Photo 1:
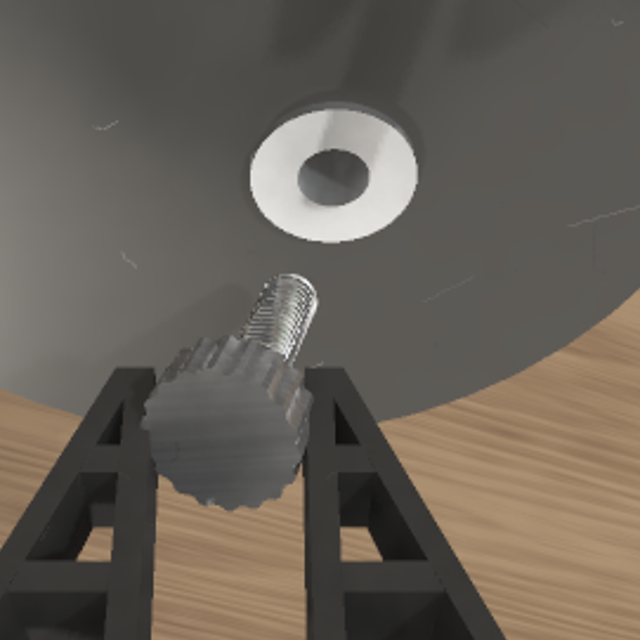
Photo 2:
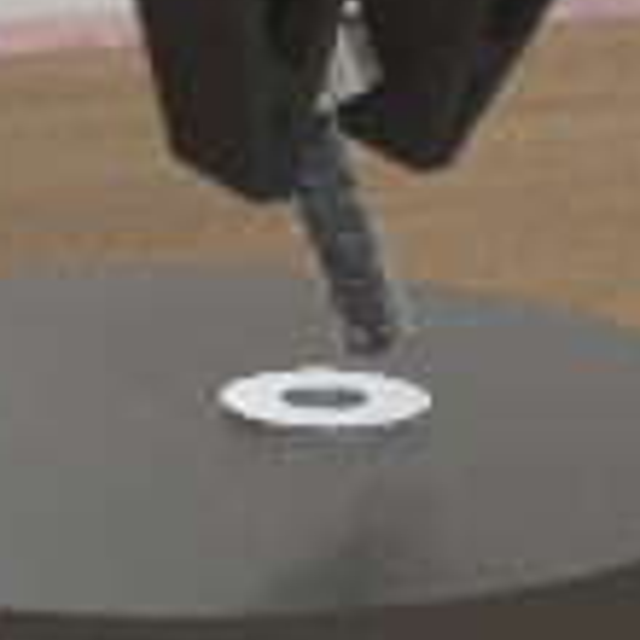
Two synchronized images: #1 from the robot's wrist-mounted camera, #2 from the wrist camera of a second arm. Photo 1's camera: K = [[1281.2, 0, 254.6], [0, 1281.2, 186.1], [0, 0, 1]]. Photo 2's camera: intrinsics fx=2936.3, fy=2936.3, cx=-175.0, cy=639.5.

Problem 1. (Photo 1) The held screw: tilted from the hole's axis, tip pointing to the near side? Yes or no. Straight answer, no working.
No

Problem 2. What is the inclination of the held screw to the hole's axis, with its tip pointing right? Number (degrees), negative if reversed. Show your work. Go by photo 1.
Tip at (291, 297)
20 mm back along its center line: (240, 400)
If it were straight, that would be at (295, 446)
The difference has a component of 52.3 px left
At about 10.97 px/mm, that's 52.3 / 10.97 = 4.8 mm
Its rear end leans asin(4.8 / 20) = 14° that way, so its tip points right
Final answer: 14

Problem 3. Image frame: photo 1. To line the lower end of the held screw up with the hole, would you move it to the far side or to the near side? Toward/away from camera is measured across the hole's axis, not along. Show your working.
Photo 1: tip at (291, 297), hole at (333, 178)
Photo 2: tip at (379, 348), hole at (325, 397)
Let g be the gap along the axis, d the offset away from photo 1's camera, and s the offset to the right in photo 1
s ≈ -5.1 mm
In photo 1 it looks 12.0 mm out along the axis: 0.61 g + 0.79 d + 0.02 s = 12.0
In photo 2 it looks 4.0 mm out along the axis: 0.96 g - 0.18 d + 0.2 s = 4.0
Solving: g = 7.1 mm, d = 9.9 mm
Final answer: Near side

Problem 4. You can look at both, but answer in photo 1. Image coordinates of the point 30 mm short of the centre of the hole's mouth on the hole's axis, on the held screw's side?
(350, 393)

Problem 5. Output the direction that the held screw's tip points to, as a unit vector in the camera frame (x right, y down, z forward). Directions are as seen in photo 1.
[0.26, -0.39, 0.89]

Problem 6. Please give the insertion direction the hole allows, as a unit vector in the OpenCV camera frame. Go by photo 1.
[0.00, -0.62, 0.79]

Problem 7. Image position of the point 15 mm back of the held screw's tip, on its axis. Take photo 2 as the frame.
(319, 174)

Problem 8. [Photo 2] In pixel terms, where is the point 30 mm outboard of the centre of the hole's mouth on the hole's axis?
(338, 39)

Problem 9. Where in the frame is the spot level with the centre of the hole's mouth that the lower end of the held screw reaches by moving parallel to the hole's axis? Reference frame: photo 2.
(375, 433)

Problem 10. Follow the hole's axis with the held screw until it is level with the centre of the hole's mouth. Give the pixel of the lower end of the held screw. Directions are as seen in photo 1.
(289, 253)

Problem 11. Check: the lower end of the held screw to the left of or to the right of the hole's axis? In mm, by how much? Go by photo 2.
Right, 4.2 mm
